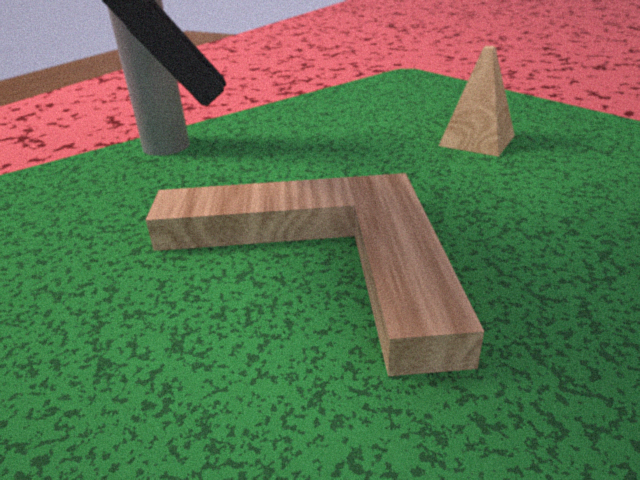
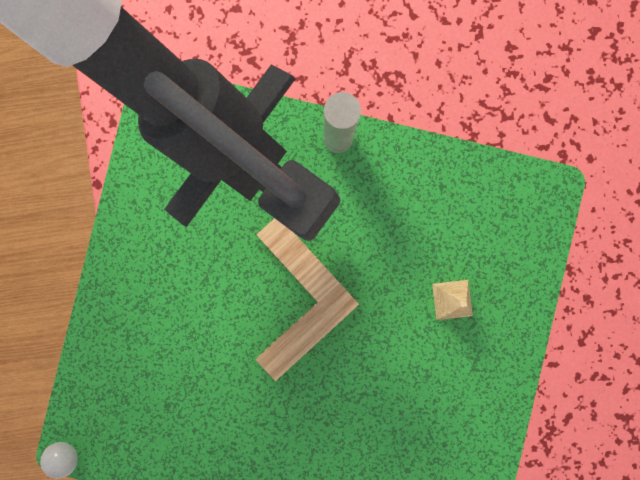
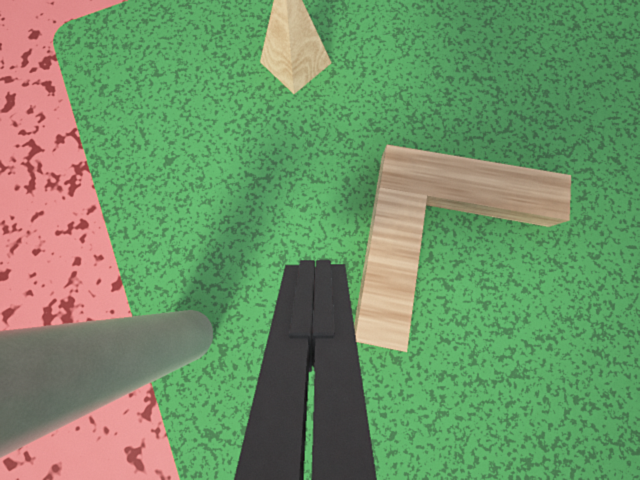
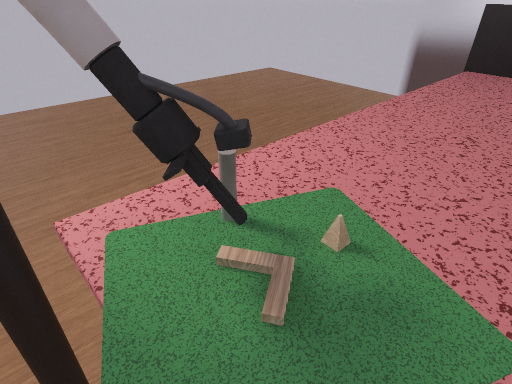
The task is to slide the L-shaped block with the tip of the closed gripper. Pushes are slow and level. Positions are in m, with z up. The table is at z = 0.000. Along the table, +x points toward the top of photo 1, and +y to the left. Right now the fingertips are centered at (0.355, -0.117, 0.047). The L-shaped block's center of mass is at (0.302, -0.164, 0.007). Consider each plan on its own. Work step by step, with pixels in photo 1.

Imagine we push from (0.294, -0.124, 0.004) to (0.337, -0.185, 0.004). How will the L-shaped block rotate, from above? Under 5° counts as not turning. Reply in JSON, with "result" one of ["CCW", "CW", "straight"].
Center of mass: (328, 233)
Path: (222, 255) to (377, 194)
Looking along the push, its line passes 0.016 m left of the center of mass.
Pushing on the left turns it clockwise.
Answer: {"result": "CW"}

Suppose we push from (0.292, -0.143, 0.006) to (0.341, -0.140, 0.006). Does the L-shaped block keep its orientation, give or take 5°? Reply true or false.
Center of mass: (328, 233)
Path: (273, 251) to (274, 190)
Looking along the push, its line passes 0.021 m left of the center of mass.
Pushing on the left turns it clockwise.
Answer: false
